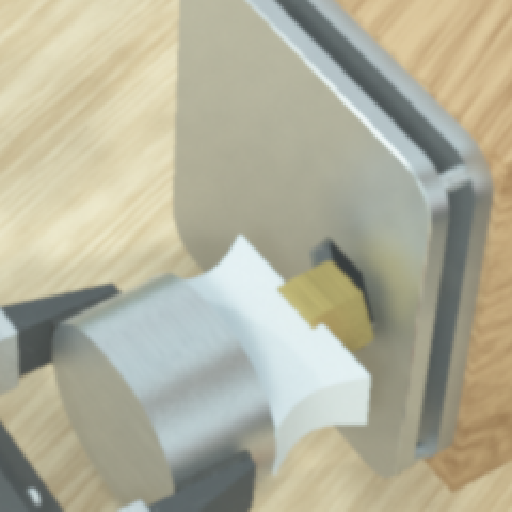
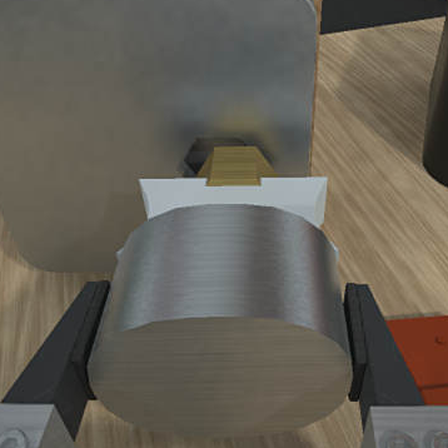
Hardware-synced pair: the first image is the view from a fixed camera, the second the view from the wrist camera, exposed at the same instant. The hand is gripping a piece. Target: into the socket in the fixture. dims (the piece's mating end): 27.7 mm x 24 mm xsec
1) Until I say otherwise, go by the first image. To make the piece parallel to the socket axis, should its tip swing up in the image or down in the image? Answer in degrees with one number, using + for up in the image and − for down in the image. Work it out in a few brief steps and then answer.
Tip at [344, 305]
50 mm back along its center line: [188, 388]
If it were straight, that would be at [186, 382]
The difference has a component of 6.4 px down in the image
At about 3.93 px/mm, that's 6.4 / 3.93 = 1.6 mm
Its back end leans asin(1.6 / 50) = 2° that way, so its tip points up in the image
Answer: -2
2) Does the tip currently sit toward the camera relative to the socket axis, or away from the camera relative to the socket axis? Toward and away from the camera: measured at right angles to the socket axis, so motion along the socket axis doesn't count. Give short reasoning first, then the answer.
The first image: tip at [344, 305], socket at [341, 288]
The second image: tip at [237, 172], socket at [220, 169]
Let g be the gap along the axis, d the offset away from the first image's camera, and s the offset downward in the first image
s ≈ 4.4 mm
In the first image it looks 1.3 mm out along the axis: 0.9 g + 0.43 d = 1.3
In the second image it looks 0.4 mm out along the axis: 0.63 g + 0.71 d + 0.32 s = 0.4
Solving: g = 3.7 mm, d = -4.7 mm
Answer: Toward
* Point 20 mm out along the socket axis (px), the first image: [280, 317]
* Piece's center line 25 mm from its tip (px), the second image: [233, 226]
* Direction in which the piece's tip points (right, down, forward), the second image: [-0.03, -0.62, 0.79]
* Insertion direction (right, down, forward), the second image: [-0.01, -0.60, 0.80]
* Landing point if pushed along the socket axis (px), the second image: [238, 166]
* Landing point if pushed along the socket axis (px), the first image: [355, 299]
